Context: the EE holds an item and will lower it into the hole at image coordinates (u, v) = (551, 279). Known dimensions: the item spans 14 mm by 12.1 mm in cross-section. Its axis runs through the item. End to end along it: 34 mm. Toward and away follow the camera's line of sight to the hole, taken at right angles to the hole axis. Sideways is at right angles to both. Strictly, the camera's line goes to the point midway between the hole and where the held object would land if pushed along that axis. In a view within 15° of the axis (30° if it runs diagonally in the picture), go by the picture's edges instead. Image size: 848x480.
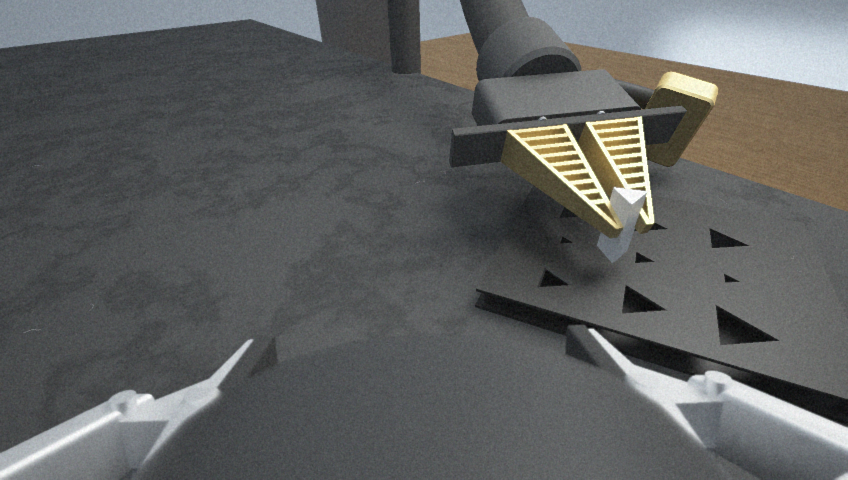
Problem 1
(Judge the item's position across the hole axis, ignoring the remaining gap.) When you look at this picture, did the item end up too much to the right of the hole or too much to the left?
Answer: right
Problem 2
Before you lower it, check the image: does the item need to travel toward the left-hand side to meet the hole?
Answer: Yes
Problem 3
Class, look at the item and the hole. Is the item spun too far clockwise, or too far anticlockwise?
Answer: anticlockwise
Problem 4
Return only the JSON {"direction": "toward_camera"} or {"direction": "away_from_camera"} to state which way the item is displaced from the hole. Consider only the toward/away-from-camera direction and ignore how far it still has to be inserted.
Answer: {"direction": "away_from_camera"}
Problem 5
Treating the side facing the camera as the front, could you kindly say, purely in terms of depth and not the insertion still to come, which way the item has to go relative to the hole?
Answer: Toward the front
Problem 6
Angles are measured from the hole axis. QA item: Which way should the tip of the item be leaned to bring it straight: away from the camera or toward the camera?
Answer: The tip should be leaned 2.8° toward the camera.
